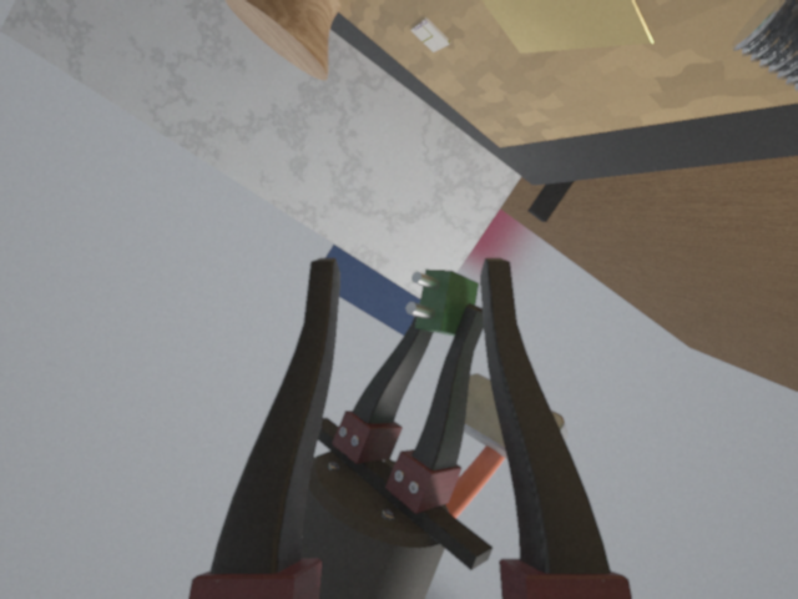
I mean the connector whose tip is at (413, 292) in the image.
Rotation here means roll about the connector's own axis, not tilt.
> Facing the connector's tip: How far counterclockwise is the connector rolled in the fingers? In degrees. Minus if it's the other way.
14
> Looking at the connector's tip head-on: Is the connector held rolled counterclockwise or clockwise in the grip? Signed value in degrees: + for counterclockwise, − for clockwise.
14
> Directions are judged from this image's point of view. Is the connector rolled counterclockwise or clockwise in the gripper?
Counterclockwise
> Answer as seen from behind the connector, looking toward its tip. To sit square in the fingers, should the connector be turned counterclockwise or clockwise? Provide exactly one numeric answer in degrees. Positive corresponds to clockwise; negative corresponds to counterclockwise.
-14
